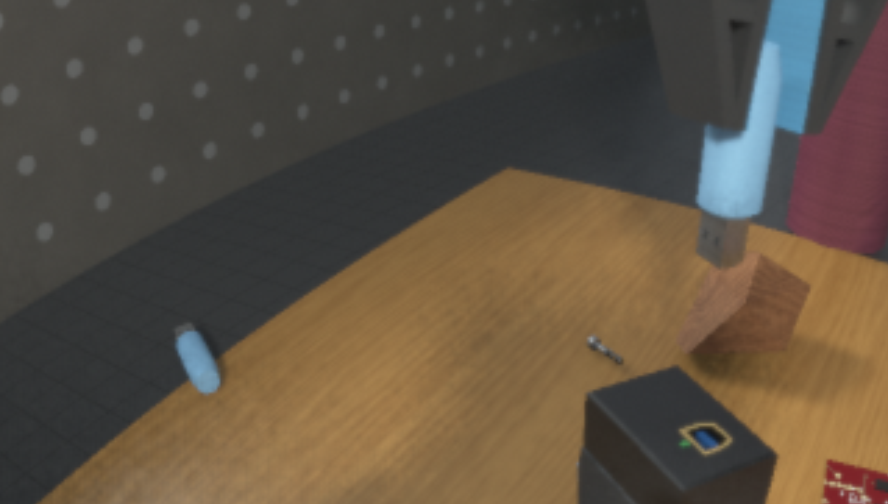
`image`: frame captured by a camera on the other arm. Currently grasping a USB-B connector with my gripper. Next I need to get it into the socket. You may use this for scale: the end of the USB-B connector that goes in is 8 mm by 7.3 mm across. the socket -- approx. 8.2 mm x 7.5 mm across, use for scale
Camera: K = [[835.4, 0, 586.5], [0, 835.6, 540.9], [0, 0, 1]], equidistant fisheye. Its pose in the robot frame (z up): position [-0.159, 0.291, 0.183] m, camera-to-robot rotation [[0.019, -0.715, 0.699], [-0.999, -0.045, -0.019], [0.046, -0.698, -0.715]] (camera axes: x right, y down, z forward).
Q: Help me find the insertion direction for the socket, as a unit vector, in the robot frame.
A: [0.00, 0.00, -1.00]

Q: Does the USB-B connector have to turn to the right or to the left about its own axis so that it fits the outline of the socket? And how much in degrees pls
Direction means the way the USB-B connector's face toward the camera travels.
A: Unclear from this view: somewhere between 8° left and 24° right. A closer look or another angle would help.

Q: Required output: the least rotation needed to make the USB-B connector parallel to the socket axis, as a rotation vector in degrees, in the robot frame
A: [0, 1, 0]

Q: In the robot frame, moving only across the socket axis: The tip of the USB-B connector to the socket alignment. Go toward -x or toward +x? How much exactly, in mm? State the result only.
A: -x, 3.2 mm

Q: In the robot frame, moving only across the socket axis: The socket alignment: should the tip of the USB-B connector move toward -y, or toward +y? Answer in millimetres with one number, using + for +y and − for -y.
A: -2.7

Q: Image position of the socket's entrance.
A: (707, 436)

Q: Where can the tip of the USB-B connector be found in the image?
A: (721, 259)

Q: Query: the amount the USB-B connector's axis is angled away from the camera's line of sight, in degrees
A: 64°

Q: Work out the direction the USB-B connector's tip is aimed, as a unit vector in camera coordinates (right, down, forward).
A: [-0.05, 0.69, 0.72]

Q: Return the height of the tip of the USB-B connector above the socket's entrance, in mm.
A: 44.5 mm

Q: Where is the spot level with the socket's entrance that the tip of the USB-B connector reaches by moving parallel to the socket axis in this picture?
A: (695, 427)
